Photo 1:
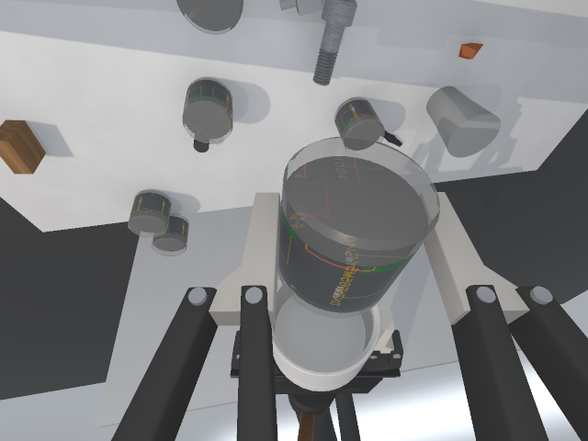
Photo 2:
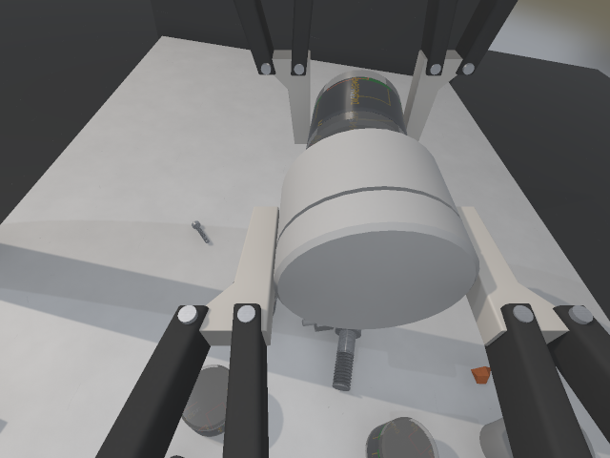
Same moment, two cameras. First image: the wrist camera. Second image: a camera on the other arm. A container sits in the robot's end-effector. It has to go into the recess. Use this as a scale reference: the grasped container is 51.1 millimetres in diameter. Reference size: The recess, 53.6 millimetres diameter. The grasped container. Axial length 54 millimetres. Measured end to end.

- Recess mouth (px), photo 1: (322, 311)
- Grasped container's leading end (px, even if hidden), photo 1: (331, 265)
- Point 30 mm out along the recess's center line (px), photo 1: (326, 284)
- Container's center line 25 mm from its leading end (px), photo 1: (343, 233)
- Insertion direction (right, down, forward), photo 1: [0.00, 0.63, 0.77]
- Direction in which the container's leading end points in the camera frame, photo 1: [-0.10, 0.63, 0.77]
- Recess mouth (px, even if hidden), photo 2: (358, 197)
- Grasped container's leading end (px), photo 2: (356, 169)
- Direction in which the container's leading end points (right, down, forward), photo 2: [-0.10, 0.75, -0.65]
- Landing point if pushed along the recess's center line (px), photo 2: (363, 214)
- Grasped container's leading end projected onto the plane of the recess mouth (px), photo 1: (327, 293)
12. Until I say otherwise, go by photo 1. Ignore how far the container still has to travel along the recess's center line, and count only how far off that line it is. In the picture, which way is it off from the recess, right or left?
right
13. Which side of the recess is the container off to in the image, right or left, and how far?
Right, 0.9 mm
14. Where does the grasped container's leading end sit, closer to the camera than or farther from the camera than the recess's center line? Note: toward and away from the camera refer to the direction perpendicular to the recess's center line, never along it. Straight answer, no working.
Farther
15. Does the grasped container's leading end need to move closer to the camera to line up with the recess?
Yes
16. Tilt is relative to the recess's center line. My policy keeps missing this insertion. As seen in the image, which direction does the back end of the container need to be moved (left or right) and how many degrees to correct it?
Left, 6 degrees
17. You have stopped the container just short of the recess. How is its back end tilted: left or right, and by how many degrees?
Right, 6°
